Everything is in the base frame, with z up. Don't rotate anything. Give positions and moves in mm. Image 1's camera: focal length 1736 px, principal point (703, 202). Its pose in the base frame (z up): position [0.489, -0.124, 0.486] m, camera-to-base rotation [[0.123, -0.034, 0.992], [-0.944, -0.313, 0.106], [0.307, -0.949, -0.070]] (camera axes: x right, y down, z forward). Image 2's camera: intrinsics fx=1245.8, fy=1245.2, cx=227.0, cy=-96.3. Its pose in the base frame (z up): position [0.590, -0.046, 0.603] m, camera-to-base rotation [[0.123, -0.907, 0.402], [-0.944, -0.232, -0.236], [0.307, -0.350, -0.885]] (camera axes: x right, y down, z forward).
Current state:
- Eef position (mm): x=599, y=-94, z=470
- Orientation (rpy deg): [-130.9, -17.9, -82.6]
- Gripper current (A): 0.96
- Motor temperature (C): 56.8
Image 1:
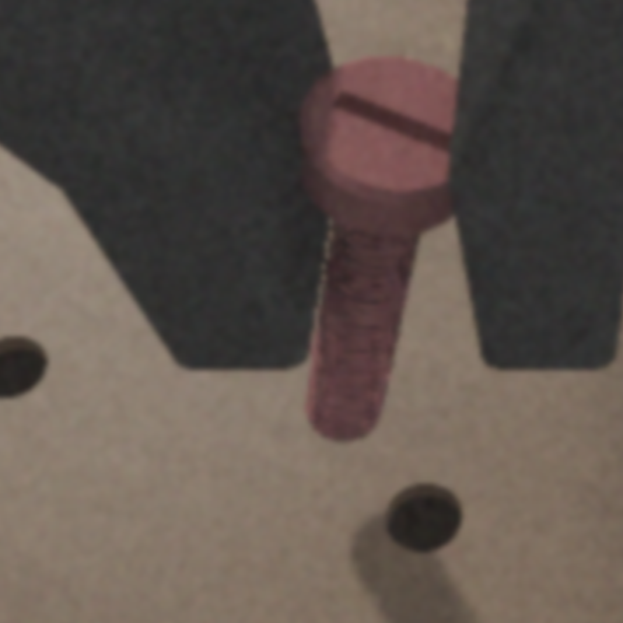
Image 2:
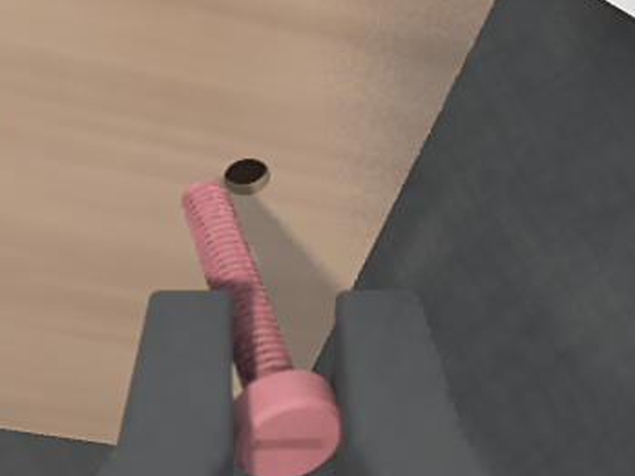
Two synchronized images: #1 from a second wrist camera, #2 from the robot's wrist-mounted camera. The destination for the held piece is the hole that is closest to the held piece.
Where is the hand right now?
x=599, y=-94, z=470
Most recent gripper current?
0.96 A
